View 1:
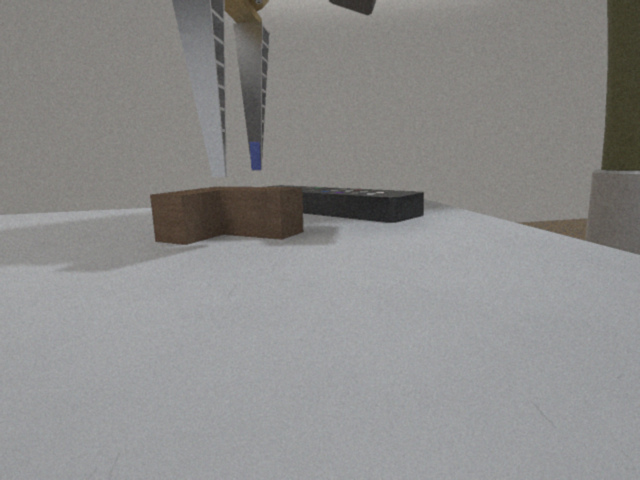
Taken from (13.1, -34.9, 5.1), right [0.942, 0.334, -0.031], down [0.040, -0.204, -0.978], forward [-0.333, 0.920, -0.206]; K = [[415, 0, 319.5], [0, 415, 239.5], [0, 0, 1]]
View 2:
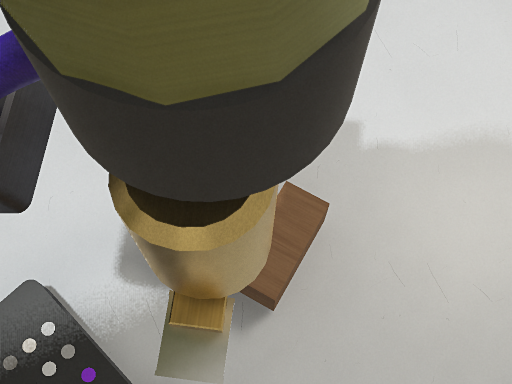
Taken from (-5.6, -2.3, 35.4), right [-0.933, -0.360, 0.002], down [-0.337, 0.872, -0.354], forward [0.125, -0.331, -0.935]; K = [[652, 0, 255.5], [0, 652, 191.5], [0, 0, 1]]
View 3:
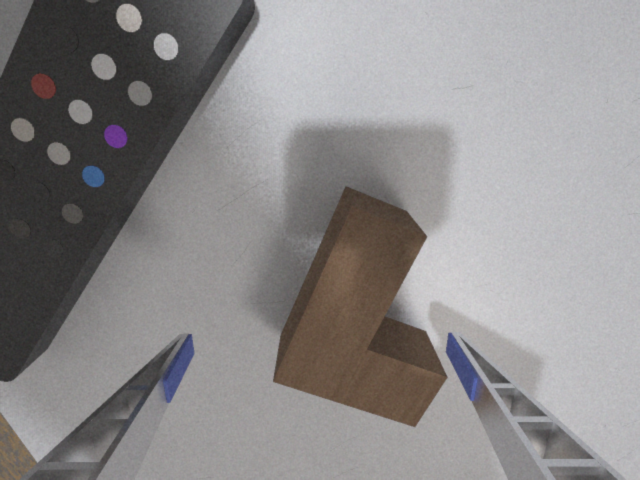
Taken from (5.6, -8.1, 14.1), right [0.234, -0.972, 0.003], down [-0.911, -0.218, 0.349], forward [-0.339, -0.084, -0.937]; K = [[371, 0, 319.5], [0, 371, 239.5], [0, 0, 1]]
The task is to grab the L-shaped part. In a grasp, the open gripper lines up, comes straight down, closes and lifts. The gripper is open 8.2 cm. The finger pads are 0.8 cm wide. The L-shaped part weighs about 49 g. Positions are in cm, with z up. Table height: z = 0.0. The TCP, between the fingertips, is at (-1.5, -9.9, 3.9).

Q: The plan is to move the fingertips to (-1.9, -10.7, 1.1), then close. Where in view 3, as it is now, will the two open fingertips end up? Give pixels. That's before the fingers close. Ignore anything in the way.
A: (236, 314) and (441, 313)

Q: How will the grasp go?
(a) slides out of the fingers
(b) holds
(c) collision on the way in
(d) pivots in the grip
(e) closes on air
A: b

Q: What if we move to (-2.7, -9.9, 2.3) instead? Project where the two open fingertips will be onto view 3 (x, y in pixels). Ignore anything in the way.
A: (203, 343) and (421, 341)
